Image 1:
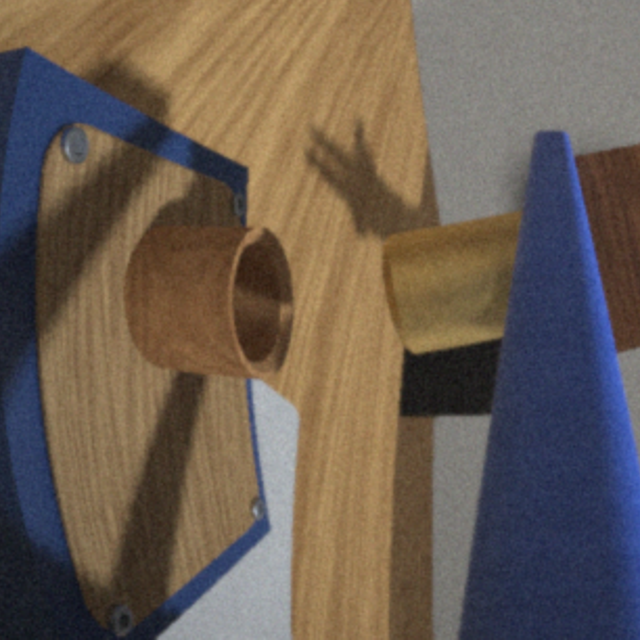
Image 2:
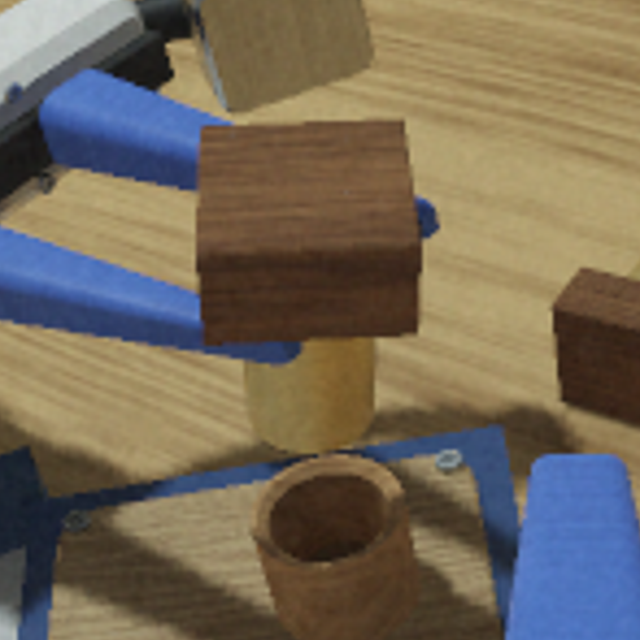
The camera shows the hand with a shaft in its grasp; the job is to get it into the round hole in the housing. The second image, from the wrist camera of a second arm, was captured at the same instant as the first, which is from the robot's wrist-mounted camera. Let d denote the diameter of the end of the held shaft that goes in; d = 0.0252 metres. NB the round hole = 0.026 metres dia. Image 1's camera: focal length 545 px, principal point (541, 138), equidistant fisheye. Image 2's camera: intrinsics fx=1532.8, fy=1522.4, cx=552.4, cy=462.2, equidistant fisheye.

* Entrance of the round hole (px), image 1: (265, 303)
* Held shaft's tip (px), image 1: (393, 295)
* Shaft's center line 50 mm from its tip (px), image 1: (625, 248)
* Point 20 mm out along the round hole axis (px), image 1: (351, 305)
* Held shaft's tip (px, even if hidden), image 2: (311, 413)
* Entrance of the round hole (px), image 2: (326, 509)
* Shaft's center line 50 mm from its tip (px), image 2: (305, 213)
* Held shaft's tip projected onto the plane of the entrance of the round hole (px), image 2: (335, 514)
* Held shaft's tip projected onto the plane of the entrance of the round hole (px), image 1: (268, 294)
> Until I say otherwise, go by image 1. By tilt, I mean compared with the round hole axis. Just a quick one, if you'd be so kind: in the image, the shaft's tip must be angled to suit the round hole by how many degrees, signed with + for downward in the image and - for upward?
-9°
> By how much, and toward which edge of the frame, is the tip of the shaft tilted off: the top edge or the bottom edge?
9° toward the bottom edge
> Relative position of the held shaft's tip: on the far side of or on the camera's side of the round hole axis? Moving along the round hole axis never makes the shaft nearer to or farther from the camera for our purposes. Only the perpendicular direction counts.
Far side
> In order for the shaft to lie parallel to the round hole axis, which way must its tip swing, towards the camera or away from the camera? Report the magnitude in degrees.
Away, 4 degrees
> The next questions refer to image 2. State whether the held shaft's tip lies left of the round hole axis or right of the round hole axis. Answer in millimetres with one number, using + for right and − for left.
2
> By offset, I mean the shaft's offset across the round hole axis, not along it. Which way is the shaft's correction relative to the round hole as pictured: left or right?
Left
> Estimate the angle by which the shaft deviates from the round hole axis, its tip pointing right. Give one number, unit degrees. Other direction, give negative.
-8
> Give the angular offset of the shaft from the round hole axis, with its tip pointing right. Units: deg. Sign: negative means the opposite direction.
-8
